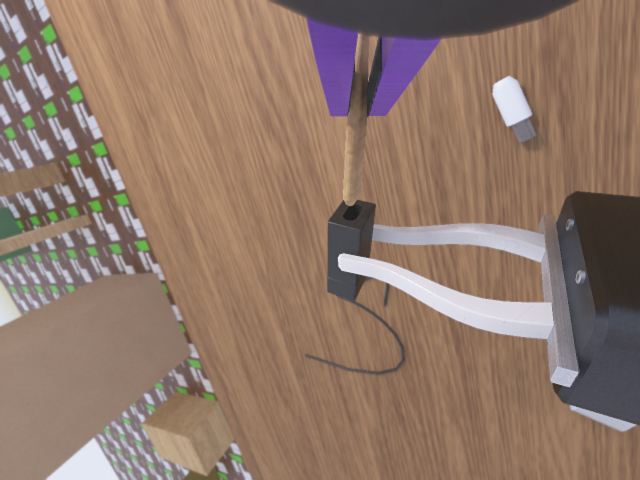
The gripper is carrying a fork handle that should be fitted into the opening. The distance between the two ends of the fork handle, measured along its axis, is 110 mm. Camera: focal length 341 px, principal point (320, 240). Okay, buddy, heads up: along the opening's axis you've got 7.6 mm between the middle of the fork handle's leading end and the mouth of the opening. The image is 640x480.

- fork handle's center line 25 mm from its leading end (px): (355, 150)

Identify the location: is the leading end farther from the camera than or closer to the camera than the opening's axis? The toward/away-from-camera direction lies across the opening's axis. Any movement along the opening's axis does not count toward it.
closer

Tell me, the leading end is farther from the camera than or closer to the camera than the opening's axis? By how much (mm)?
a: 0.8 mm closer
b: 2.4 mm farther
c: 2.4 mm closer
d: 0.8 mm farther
c

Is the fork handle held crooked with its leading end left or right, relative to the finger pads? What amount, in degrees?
1.0 degrees left
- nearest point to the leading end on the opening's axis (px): (353, 198)

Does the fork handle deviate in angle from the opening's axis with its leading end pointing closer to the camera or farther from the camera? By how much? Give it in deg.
1.8 degrees closer
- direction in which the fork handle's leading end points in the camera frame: [0.00, 0.80, 0.60]
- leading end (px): (351, 201)

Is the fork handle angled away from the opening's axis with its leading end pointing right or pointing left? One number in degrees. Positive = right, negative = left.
-0.4
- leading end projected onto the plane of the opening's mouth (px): (350, 214)

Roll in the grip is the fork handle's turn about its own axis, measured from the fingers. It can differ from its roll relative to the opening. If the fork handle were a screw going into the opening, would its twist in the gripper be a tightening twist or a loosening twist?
It would be a tightening twist of 22.3 degrees.

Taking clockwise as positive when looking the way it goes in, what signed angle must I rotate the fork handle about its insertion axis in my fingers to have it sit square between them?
-22.3°
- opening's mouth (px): (352, 212)
